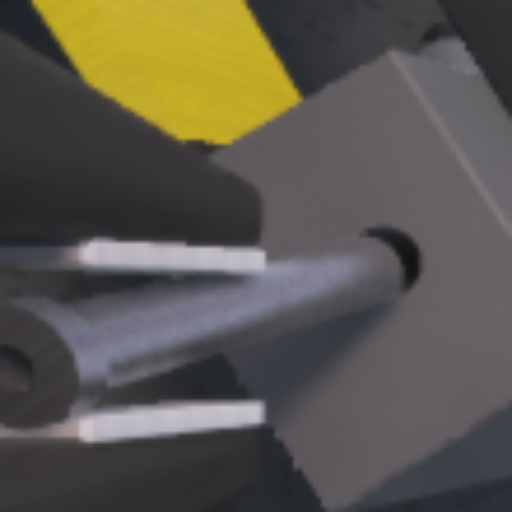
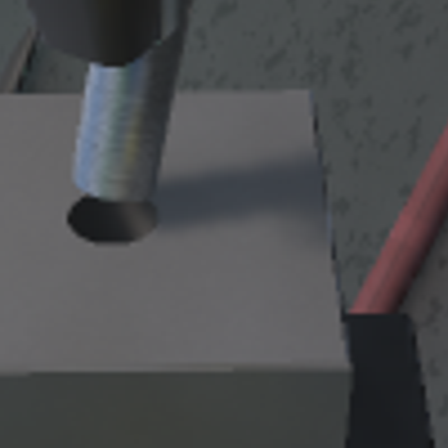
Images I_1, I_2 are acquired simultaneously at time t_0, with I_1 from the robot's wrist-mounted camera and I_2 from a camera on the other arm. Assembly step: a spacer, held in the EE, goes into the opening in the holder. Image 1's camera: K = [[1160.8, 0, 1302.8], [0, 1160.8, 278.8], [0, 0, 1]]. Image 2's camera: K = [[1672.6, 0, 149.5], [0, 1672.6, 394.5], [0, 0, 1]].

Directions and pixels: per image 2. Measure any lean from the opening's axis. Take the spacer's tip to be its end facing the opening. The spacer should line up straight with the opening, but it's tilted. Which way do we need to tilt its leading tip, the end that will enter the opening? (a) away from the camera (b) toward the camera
a
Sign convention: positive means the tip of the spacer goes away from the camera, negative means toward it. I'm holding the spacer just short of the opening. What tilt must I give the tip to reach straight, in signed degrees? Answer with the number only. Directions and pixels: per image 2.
10
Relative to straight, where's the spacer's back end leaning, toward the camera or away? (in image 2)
It's leaning away from the camera.
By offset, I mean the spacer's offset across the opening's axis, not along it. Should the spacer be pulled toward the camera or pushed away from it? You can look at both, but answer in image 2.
pulled
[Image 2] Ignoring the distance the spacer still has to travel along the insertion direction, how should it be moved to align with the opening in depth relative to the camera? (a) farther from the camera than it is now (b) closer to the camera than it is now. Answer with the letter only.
b
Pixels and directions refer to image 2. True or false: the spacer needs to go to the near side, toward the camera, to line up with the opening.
True
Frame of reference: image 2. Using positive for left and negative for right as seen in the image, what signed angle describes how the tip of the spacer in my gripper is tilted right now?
11°
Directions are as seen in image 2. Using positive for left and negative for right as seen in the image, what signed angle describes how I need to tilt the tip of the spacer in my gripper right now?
-11°
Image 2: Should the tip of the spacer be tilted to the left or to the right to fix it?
The tip should be tilted to the right.
